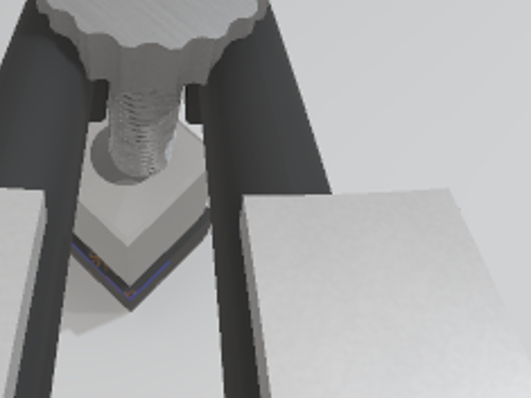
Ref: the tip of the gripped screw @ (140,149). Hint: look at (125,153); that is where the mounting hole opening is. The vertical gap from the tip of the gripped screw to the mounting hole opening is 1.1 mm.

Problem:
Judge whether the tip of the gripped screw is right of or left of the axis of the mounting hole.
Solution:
right
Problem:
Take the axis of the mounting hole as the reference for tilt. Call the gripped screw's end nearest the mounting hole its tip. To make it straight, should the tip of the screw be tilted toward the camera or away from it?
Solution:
The tip should be tilted 2° away from the camera.
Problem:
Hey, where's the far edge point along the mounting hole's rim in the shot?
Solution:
(124,121)
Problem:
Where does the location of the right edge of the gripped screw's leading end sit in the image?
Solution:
(170,149)
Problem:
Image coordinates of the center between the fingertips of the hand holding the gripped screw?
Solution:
(148,19)
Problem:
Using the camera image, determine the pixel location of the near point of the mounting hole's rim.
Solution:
(125,185)
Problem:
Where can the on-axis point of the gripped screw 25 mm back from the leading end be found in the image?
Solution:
(144,99)
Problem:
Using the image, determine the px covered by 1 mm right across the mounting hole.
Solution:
4.1
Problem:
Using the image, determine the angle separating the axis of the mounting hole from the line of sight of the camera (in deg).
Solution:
23
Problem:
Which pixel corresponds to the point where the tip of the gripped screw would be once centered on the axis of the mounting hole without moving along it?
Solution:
(125,151)
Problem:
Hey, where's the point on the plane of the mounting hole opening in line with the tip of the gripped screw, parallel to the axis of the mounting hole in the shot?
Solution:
(140,151)
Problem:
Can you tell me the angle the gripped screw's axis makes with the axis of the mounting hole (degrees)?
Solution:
2
